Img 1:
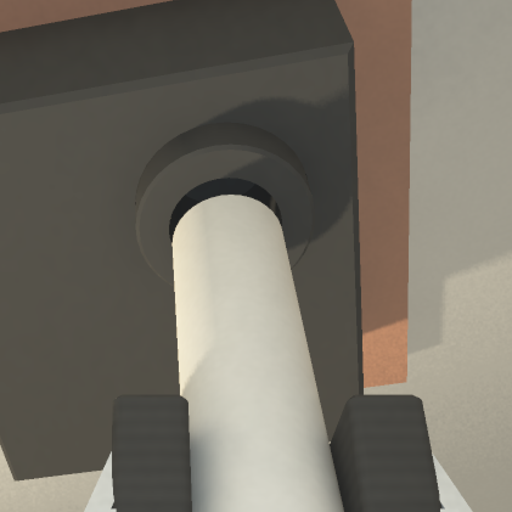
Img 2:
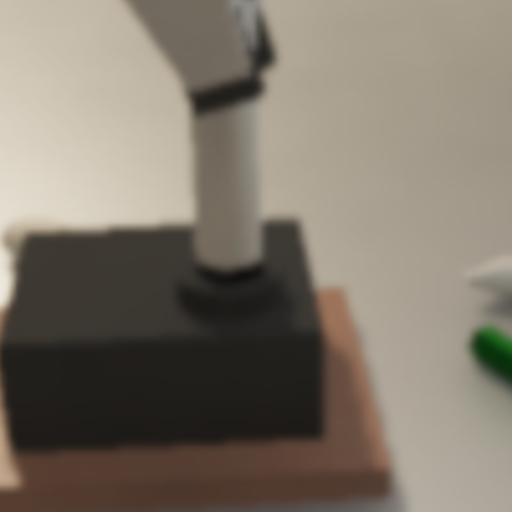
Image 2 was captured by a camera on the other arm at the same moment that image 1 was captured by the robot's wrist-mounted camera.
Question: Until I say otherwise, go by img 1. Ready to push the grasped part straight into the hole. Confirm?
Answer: Yes. It's lined up and straight, so slide it straight in.

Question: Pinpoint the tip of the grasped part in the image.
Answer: (227, 243)

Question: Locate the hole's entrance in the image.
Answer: (225, 228)

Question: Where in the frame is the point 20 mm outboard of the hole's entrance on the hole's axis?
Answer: (241, 343)

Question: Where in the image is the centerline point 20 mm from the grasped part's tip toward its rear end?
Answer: (243, 364)

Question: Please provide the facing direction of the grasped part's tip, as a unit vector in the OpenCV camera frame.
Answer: [0.00, -0.65, 0.76]

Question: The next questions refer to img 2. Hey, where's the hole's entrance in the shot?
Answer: (229, 269)

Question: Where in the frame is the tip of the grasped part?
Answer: (229, 253)

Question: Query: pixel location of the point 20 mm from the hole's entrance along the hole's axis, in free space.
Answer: (225, 165)

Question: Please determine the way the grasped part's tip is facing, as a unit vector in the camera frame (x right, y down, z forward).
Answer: [0.03, 0.89, 0.45]

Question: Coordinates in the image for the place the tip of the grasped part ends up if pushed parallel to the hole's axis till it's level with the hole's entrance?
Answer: (229, 269)

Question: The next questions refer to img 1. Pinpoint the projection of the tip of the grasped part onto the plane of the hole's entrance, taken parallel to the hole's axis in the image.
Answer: (225, 228)

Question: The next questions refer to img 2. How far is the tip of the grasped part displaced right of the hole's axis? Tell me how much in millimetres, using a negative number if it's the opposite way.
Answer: 0.0

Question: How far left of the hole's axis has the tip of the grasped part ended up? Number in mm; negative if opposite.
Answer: 0.0

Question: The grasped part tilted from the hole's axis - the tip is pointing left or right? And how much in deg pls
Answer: 0°
